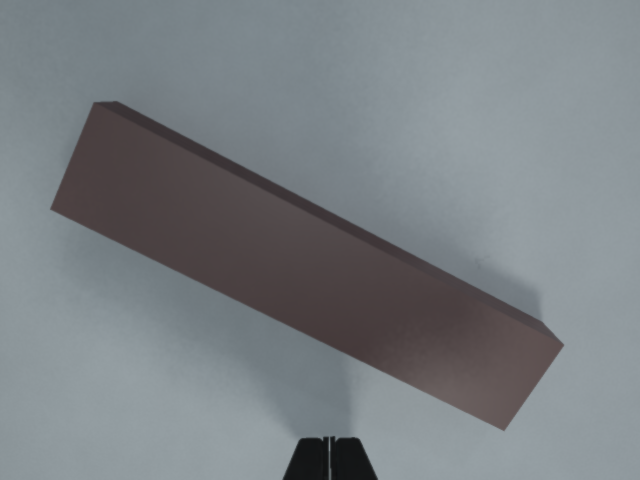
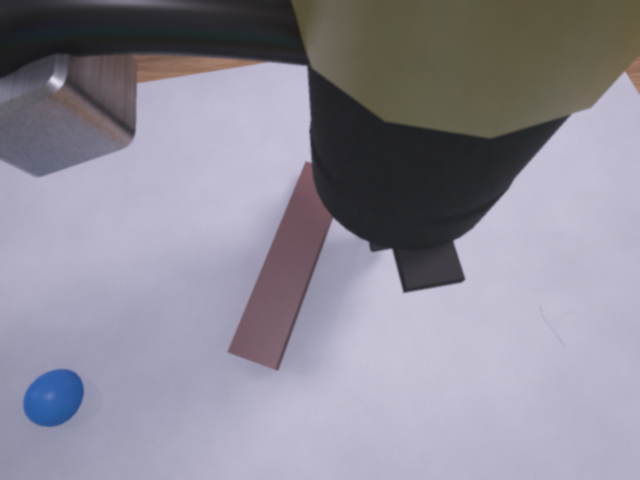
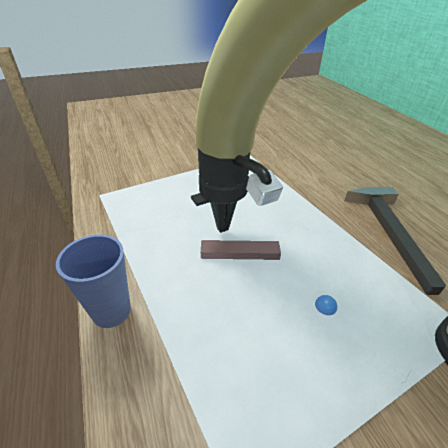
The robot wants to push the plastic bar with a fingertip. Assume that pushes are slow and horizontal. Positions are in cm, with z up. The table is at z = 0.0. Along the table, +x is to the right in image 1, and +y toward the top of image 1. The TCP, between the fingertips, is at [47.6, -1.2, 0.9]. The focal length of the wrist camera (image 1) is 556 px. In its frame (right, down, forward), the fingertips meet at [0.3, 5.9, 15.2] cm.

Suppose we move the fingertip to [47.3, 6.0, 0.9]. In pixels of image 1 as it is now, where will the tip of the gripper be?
[316, 197]

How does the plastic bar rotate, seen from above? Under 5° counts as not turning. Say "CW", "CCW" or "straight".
CCW
